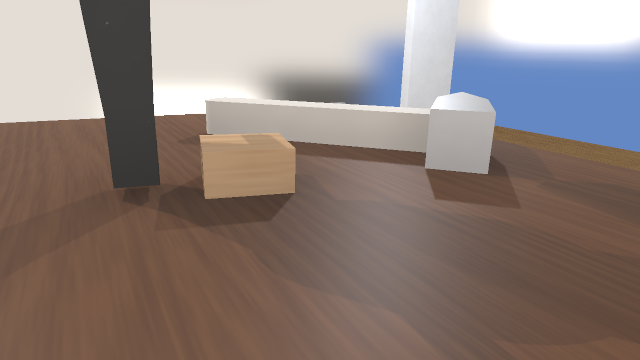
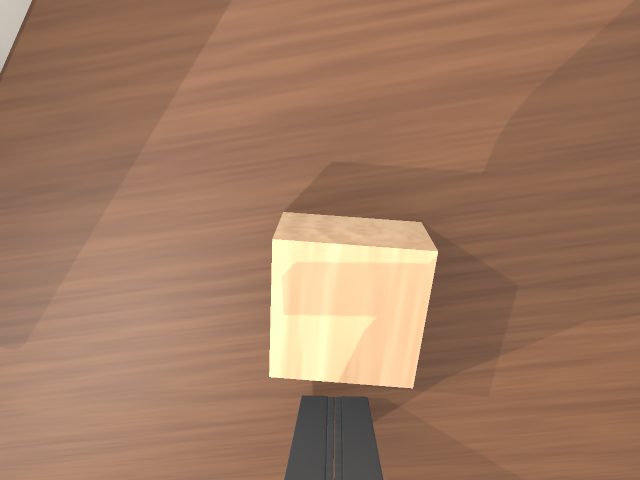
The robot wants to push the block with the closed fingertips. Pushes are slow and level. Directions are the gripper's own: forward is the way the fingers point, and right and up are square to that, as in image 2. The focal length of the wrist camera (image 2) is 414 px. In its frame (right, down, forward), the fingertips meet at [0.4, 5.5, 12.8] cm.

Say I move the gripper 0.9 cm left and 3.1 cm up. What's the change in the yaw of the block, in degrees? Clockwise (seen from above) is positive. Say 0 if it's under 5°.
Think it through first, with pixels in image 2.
The push goes from [334, 418] to [301, 333].
In image 2, it goes mostly up.
The center of mass is at [346, 298]. Projected to the push's height, it's at [346, 288].
The push's line passes left of the center of mass.
Pushing up, left of the center of mass, turns it clockwise.
Answer: 7

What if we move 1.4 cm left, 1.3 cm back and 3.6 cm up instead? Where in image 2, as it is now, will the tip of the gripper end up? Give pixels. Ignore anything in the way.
[280, 345]

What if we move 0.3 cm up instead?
[334, 410]
